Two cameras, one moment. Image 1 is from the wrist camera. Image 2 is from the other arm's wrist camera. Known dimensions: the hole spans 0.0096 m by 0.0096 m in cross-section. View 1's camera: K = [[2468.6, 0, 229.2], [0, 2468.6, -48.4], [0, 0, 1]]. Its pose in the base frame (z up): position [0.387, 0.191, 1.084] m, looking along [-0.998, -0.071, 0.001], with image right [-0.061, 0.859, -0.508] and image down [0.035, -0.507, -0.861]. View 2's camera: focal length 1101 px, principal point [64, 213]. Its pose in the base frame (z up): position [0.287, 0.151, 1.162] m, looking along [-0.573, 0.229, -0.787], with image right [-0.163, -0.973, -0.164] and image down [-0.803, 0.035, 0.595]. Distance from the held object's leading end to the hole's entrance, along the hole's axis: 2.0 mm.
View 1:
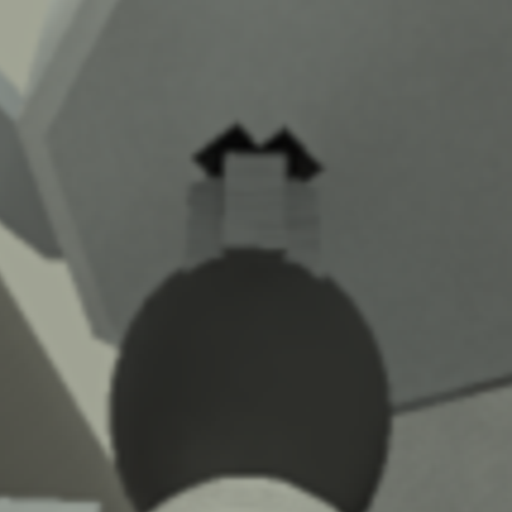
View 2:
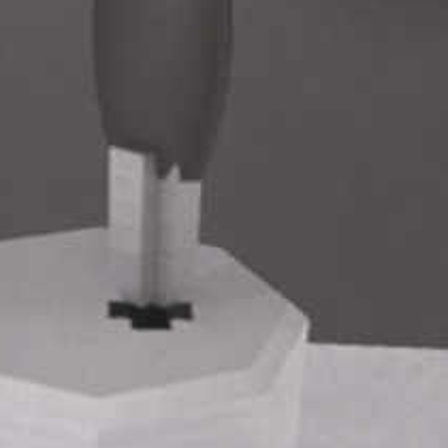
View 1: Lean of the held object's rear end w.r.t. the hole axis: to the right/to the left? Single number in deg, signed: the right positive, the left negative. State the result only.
1

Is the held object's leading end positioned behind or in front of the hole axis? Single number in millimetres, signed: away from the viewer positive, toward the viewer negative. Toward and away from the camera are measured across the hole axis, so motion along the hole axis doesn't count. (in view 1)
0
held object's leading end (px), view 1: [253, 195]
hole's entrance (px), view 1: [255, 185]
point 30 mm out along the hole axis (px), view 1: [247, 382]
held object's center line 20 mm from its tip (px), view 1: [251, 324]
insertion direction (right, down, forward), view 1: [0.03, -0.32, 0.95]
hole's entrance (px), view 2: [150, 310]
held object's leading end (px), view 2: [150, 295]
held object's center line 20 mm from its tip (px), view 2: [156, 123]
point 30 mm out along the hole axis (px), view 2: [159, 49]
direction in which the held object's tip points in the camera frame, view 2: [0.00, 0.94, 0.35]
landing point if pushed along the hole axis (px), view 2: [150, 311]
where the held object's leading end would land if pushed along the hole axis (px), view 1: [253, 183]

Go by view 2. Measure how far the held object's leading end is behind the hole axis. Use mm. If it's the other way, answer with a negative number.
0
